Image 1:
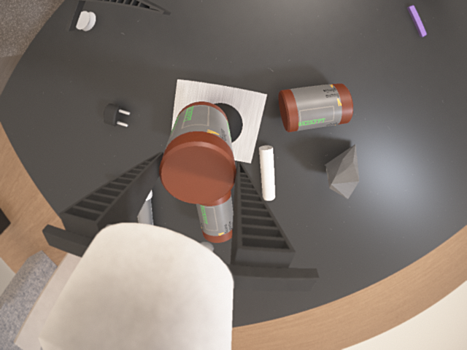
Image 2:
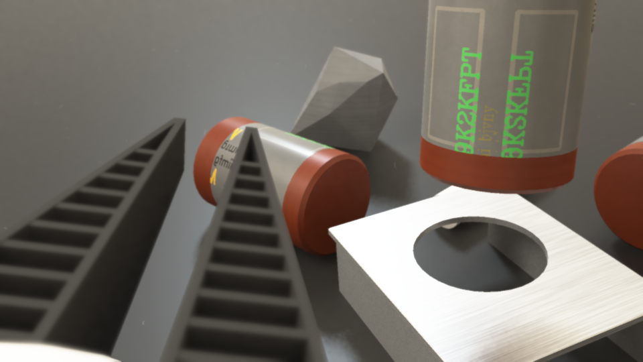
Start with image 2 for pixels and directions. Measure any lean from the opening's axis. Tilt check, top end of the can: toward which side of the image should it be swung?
Left
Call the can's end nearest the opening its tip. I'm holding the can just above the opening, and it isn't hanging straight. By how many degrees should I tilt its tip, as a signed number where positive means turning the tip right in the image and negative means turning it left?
1.8°
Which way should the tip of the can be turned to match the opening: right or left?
Right
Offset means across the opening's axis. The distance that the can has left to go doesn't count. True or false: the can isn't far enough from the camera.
True
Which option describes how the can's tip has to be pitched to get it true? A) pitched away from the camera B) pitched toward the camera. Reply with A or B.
A
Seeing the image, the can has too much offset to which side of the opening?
The right
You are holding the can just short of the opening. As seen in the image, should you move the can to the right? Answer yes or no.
No
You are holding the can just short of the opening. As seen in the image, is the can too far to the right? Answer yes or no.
Yes
